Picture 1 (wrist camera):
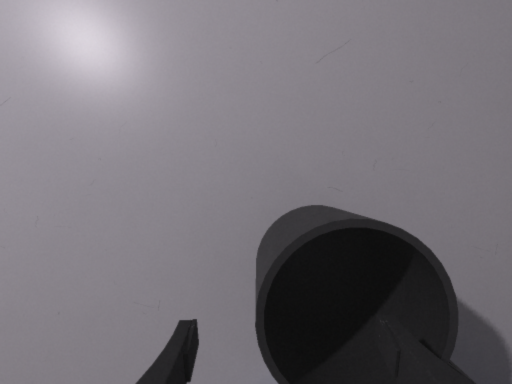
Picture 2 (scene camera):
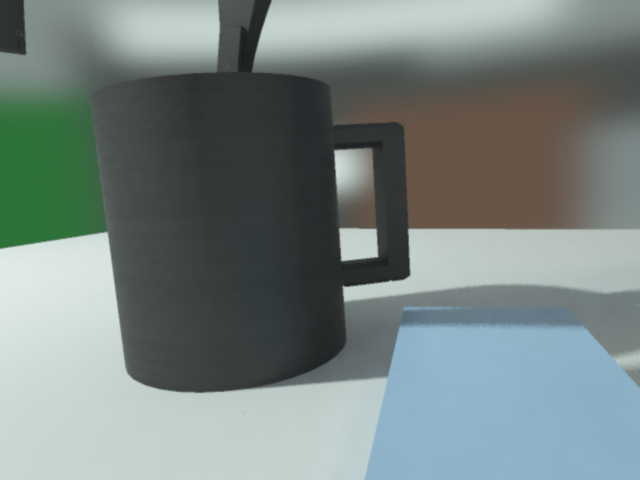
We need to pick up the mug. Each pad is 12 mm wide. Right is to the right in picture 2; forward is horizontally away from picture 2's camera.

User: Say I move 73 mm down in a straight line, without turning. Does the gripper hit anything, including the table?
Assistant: Yes.
